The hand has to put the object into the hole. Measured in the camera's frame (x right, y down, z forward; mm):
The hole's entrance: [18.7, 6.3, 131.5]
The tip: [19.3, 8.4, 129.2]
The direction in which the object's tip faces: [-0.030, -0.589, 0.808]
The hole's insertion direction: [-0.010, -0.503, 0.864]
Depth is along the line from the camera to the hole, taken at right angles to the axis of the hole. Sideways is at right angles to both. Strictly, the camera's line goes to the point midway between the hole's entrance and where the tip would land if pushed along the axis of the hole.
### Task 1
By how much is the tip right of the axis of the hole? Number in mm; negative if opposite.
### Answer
0

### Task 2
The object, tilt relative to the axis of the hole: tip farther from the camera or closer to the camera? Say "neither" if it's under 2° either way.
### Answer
closer

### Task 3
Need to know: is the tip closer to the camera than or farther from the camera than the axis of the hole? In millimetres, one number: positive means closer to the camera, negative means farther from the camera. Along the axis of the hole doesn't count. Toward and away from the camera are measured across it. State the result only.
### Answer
-1
